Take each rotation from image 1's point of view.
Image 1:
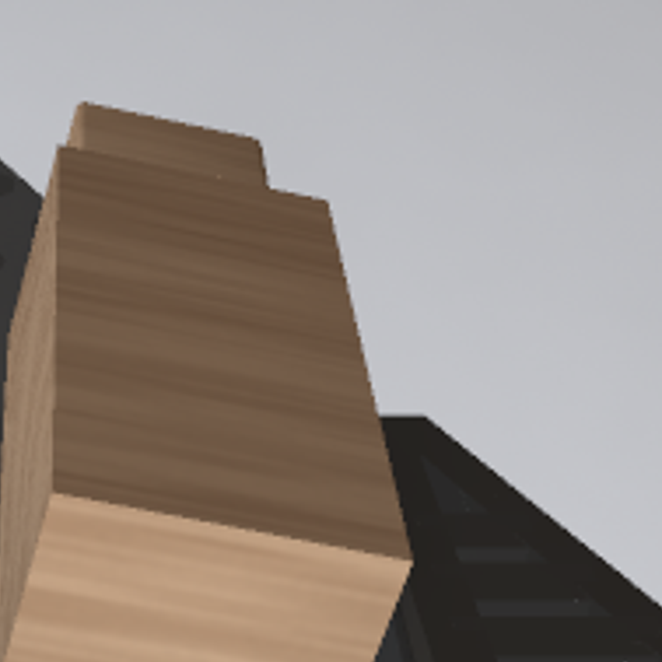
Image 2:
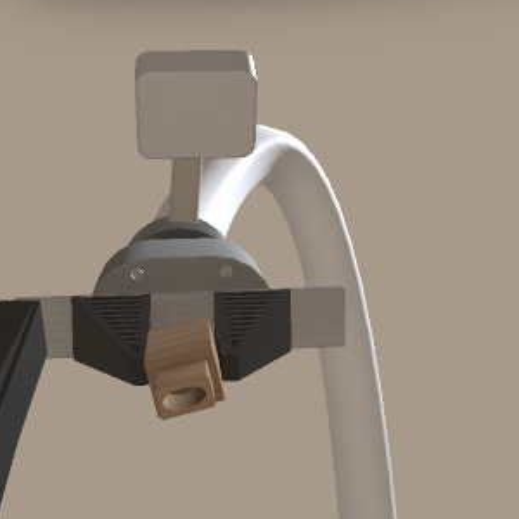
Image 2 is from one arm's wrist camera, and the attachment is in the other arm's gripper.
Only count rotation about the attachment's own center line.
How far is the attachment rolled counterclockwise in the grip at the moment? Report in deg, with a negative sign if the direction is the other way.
-13

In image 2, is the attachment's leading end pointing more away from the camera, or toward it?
toward

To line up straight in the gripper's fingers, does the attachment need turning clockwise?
no

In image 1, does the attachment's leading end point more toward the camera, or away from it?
away
